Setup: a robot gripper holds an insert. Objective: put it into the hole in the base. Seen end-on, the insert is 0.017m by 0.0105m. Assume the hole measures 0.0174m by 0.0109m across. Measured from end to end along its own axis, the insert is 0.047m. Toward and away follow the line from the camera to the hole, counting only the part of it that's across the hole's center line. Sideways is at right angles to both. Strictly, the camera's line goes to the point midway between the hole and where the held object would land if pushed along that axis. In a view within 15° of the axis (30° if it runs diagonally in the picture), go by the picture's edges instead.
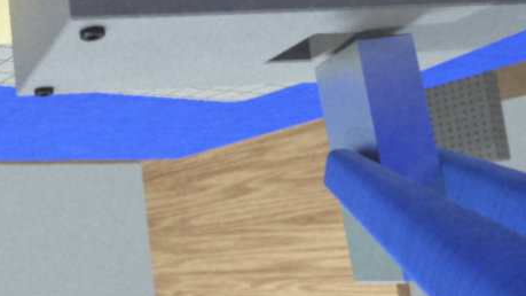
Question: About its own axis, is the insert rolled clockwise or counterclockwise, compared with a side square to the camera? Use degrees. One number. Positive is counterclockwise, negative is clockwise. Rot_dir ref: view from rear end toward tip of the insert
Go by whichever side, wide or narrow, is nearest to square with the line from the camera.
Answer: -30
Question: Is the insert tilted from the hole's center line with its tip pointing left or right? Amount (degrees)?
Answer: Left, 2°
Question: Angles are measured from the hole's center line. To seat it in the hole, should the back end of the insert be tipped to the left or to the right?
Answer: left
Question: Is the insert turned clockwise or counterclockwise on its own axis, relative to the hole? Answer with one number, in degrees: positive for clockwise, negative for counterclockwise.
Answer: -9
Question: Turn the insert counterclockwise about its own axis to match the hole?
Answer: No
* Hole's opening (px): [313, 48]
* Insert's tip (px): [359, 50]
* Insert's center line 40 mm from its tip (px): [397, 242]
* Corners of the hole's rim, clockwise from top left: [265, 63], [315, 34], [367, 32], [311, 61]
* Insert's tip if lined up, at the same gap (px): [314, 56]
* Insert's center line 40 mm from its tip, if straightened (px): [388, 243]
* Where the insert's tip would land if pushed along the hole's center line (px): [358, 42]
